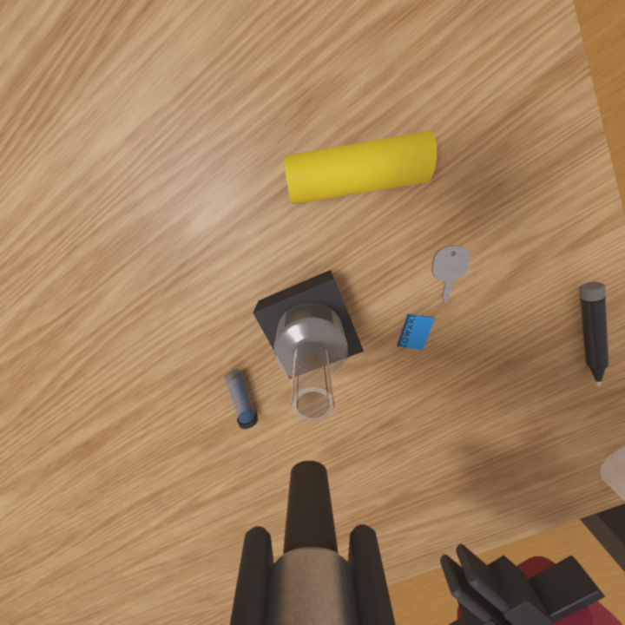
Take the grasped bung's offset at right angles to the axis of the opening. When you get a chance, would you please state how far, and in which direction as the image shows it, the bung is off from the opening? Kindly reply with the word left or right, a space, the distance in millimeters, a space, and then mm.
left 2.6 mm
